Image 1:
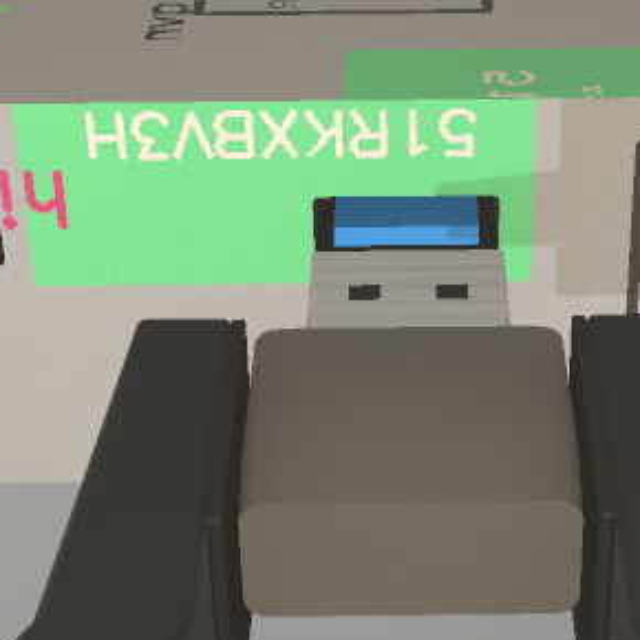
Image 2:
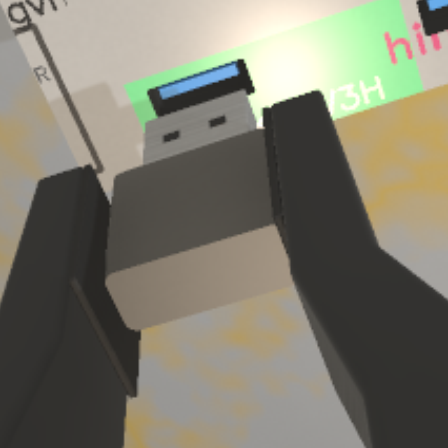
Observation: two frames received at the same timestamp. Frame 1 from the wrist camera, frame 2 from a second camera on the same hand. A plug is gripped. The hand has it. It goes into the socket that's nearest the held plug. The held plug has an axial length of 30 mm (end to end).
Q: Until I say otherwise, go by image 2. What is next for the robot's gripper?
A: It's lined up and straight, so push it straight in.
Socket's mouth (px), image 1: (406, 229)
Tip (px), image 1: (408, 281)
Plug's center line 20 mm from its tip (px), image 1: (410, 451)
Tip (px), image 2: (200, 121)
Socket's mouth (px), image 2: (201, 91)
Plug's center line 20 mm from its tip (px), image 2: (202, 217)
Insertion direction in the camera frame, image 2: [-0.01, -0.59, 0.81]
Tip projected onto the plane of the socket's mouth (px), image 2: (200, 92)
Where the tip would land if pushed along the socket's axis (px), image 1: (407, 228)
